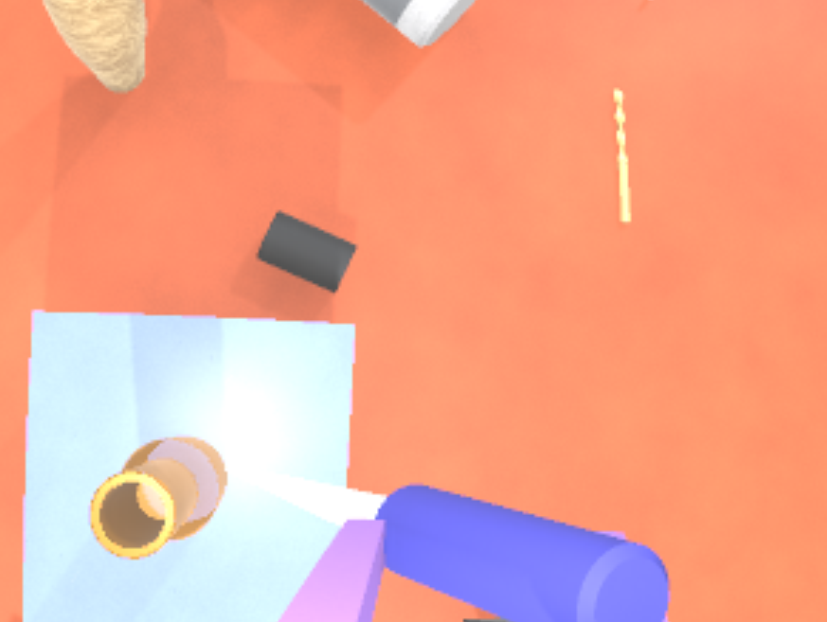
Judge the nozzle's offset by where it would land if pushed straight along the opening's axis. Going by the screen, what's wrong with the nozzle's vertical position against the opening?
It's high
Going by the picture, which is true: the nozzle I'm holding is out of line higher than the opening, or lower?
higher
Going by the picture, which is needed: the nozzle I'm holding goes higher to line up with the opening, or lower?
lower
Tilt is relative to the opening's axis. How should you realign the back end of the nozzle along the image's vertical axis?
Tilt it up
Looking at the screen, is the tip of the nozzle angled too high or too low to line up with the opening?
Too high
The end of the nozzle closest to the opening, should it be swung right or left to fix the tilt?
It should be swung right.
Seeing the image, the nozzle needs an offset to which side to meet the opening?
The left
